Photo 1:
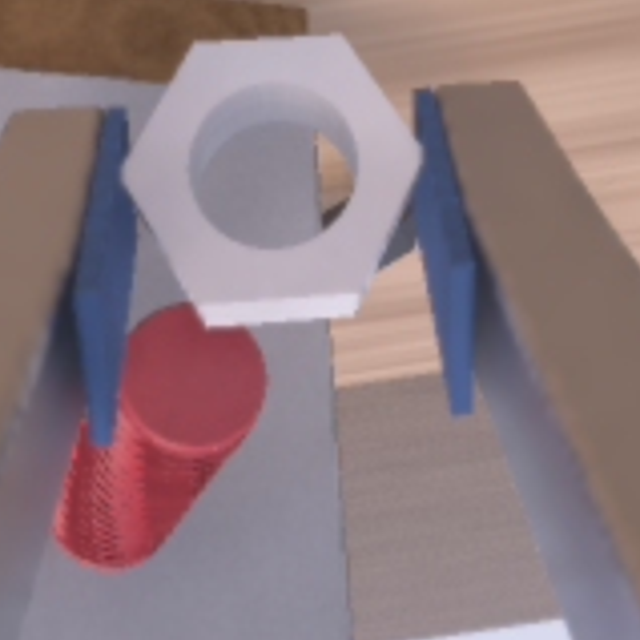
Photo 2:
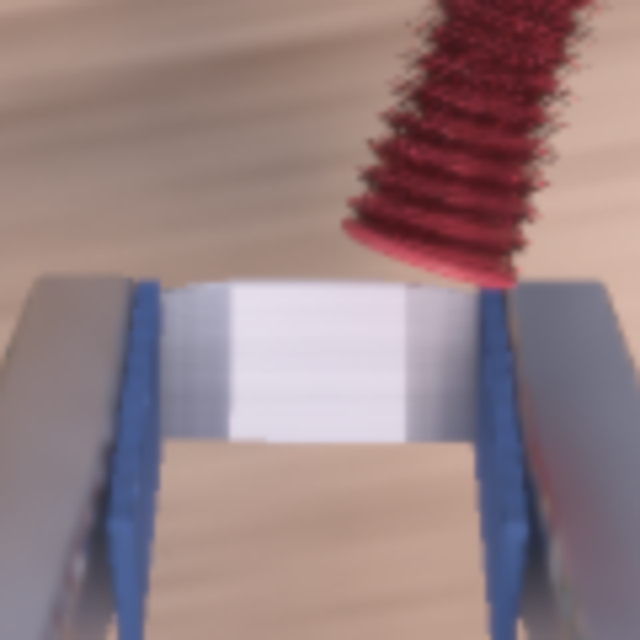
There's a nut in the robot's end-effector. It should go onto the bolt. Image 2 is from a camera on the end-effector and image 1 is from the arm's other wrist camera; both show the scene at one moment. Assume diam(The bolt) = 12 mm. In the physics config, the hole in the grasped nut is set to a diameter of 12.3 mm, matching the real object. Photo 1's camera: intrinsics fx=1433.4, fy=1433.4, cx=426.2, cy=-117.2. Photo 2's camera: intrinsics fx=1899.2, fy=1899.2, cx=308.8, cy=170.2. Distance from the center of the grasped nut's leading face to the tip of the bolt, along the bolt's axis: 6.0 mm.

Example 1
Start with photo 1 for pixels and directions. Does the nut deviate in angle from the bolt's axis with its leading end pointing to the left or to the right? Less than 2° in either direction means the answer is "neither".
Right

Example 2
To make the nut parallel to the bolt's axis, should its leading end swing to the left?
Yes

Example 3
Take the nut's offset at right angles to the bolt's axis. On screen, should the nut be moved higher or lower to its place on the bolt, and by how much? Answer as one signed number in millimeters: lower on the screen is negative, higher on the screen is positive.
-12.5 mm

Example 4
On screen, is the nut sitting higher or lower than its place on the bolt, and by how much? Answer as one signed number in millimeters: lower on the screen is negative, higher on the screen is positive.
+12.5 mm

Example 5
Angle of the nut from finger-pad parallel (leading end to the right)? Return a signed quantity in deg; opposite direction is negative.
0

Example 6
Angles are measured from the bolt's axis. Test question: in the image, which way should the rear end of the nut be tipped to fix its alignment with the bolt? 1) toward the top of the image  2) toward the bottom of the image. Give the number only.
1

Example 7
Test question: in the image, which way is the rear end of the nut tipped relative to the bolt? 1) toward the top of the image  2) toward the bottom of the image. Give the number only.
2

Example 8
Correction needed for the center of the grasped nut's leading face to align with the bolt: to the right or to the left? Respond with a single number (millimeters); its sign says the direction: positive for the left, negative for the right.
3.7

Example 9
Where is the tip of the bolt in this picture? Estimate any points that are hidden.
(194,373)

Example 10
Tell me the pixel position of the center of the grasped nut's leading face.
(275,196)

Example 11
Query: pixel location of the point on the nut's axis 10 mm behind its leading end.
(273,164)

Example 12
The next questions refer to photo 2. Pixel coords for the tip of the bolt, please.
(426,258)

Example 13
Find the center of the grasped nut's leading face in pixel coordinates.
(319,290)

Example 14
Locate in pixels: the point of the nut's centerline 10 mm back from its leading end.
(318,437)

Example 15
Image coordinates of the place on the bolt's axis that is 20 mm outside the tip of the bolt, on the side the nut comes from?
(326,555)

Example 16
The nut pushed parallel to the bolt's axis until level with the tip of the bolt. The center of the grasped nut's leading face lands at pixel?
(346,208)

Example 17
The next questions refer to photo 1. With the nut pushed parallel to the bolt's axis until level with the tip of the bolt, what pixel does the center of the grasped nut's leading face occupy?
(255,230)

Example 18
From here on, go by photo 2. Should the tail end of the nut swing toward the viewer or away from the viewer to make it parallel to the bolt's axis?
Away
